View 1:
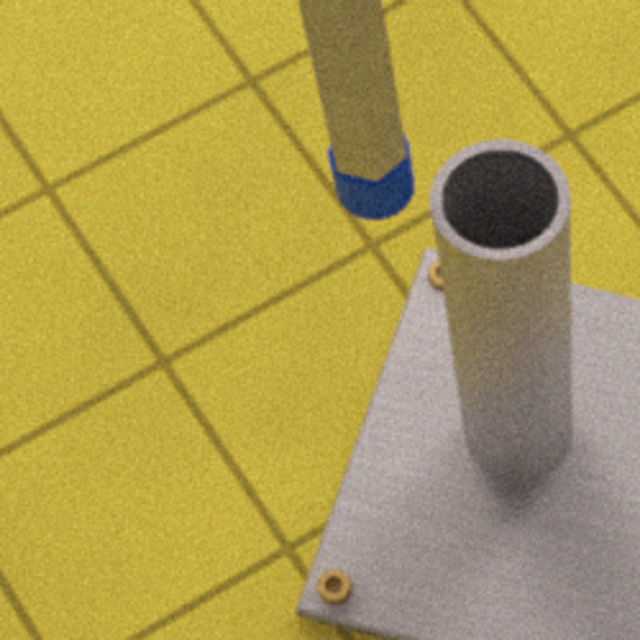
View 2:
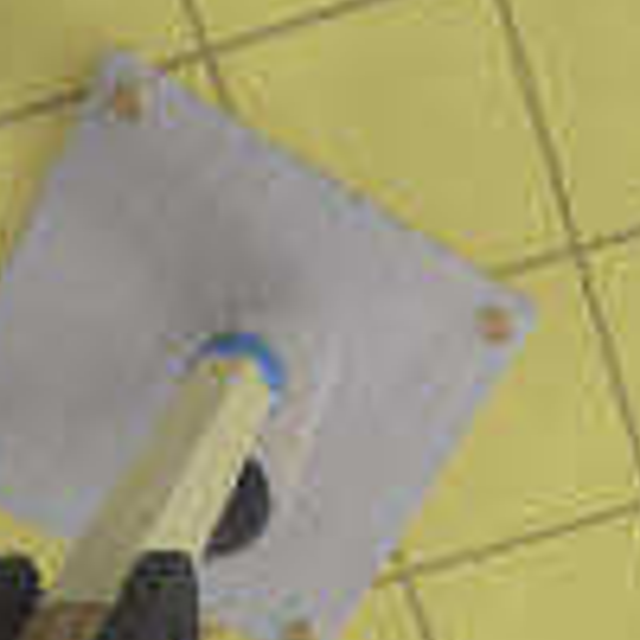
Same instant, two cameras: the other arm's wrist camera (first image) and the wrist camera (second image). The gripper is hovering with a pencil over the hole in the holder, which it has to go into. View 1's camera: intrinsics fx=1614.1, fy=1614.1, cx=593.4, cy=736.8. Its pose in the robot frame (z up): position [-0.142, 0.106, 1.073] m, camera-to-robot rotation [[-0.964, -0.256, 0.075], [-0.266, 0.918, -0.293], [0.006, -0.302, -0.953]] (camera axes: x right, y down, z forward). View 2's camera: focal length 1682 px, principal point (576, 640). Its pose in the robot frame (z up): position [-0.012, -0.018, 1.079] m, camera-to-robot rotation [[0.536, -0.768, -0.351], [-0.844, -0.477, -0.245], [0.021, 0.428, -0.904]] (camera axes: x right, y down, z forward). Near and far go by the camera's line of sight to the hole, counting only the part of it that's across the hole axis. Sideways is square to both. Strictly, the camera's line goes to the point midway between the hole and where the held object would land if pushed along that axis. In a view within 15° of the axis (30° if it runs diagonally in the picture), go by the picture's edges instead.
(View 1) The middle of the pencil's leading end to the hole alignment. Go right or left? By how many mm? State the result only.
Right, 16.4 mm
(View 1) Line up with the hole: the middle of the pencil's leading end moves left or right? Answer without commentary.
Right
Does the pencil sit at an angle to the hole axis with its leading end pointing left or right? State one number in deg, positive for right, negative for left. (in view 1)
0
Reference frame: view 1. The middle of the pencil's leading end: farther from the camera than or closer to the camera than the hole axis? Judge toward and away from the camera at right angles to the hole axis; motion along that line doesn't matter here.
Farther
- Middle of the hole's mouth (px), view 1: (500, 198)
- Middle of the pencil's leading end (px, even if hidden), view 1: (376, 191)
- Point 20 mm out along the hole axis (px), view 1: (492, 98)
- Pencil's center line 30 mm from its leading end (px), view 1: (345, 32)
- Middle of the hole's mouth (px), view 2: (204, 498)
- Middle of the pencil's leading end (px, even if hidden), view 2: (240, 372)
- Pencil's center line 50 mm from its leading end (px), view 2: (152, 529)
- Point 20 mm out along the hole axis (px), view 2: (172, 561)
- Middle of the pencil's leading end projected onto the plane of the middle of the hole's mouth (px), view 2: (240, 371)
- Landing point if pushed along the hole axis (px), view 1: (376, 193)
